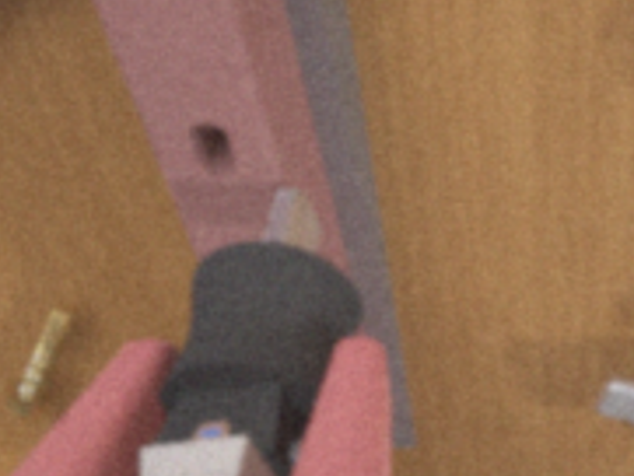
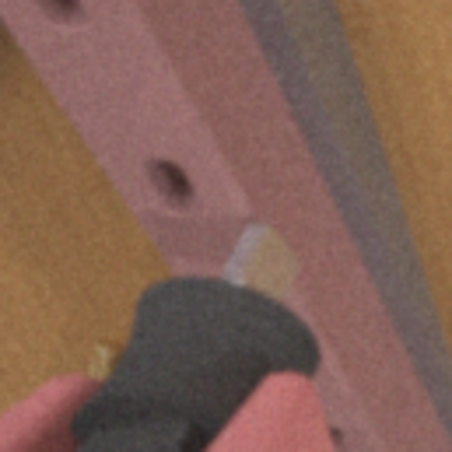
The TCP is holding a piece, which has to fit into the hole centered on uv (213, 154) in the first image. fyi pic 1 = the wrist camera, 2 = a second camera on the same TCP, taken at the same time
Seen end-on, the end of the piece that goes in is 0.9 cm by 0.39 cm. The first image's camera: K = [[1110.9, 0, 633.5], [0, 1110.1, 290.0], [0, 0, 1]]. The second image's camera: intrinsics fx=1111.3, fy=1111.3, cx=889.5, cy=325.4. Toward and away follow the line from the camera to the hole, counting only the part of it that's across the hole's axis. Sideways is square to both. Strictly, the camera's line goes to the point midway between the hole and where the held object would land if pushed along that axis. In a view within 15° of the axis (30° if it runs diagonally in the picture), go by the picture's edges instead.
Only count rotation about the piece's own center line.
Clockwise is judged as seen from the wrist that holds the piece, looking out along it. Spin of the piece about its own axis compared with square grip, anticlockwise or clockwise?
Anticlockwise
